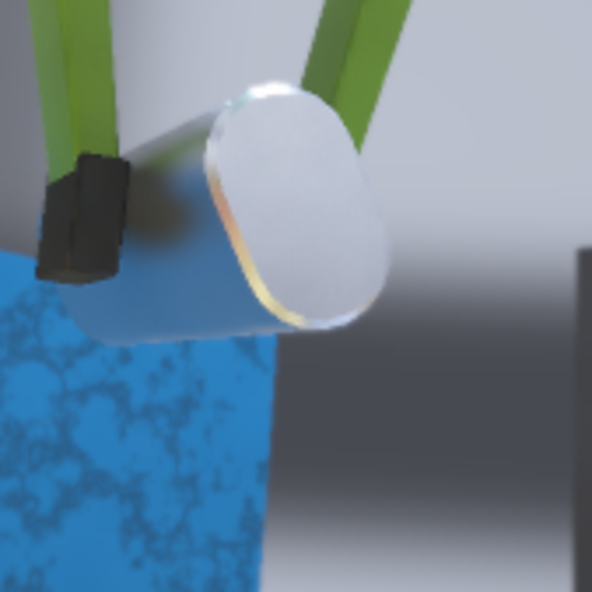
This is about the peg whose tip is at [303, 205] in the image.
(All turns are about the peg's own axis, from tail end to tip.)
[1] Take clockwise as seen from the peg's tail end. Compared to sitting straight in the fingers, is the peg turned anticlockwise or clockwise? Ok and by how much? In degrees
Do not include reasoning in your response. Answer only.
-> clockwise, 30.7°
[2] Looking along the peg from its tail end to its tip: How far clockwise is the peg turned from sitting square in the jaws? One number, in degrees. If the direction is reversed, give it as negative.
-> 30.7
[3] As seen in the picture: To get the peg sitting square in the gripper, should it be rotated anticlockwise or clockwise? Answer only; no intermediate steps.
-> clockwise
